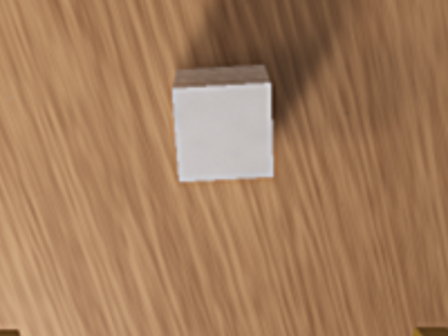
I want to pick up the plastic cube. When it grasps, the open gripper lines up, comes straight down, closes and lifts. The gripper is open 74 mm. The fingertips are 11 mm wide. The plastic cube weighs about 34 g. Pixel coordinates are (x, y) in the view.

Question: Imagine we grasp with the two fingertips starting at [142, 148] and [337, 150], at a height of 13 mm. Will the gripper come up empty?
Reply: No.
